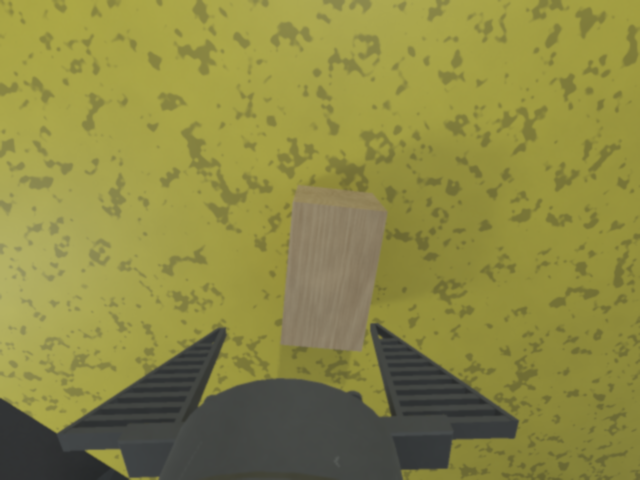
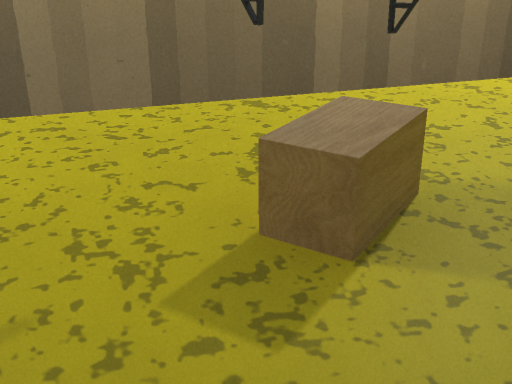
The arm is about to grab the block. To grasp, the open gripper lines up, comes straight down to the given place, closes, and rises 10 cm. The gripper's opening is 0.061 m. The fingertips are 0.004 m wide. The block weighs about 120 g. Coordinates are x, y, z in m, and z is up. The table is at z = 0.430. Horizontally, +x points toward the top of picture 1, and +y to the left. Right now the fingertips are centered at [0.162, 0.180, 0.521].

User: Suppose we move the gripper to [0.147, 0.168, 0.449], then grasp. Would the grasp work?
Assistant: Yes.

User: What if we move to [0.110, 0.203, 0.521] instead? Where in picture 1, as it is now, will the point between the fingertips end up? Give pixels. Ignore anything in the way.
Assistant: [252, 422]

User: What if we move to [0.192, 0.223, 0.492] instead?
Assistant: [208, 239]
